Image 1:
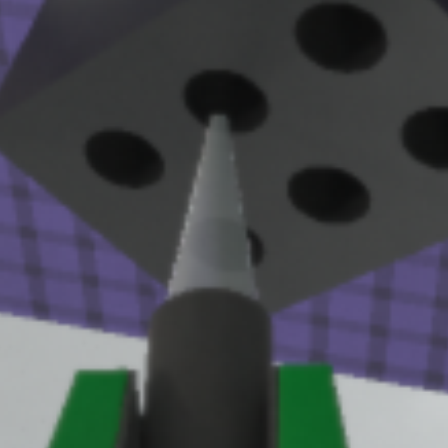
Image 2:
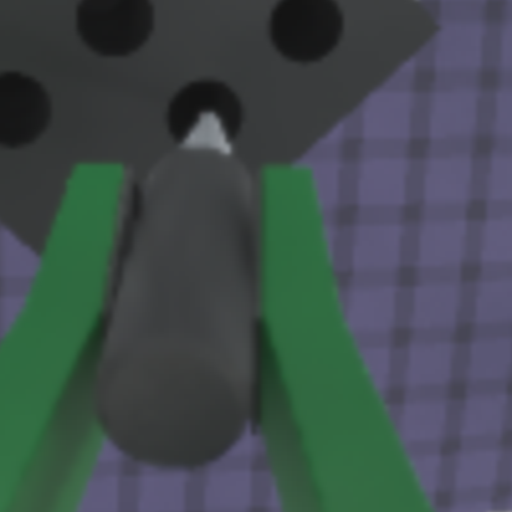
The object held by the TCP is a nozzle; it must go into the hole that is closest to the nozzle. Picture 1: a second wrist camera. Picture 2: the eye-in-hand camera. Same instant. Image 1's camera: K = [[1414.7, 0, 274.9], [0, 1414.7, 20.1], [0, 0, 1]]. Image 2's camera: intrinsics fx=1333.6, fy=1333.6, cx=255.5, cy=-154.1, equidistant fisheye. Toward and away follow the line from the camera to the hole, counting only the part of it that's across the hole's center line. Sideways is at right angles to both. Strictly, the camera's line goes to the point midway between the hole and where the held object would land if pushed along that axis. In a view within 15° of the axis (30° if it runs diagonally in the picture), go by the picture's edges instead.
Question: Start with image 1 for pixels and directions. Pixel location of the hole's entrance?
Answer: (225, 102)
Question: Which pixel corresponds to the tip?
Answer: (219, 121)
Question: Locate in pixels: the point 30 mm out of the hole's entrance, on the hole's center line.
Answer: (155, 309)
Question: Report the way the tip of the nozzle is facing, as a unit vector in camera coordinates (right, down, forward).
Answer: [0.00, -0.64, 0.77]
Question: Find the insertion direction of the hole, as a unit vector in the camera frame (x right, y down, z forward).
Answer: [0.21, -0.64, 0.74]
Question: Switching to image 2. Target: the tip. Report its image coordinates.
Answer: (209, 120)
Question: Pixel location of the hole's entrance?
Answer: (205, 116)
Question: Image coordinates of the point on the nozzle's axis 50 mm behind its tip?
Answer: (189, 273)
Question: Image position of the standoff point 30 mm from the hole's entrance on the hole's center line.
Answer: (251, 190)
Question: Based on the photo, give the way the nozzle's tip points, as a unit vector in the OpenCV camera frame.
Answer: [0.00, -0.09, 1.00]
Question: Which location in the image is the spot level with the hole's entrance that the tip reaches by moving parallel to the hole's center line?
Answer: (205, 114)
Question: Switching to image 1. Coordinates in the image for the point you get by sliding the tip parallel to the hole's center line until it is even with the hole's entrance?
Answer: (225, 103)
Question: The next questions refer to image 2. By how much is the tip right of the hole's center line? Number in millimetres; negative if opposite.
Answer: +0.2
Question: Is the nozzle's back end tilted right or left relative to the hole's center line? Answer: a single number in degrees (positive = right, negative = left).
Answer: -11
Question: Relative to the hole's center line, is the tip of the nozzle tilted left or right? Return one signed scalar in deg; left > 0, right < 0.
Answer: -11
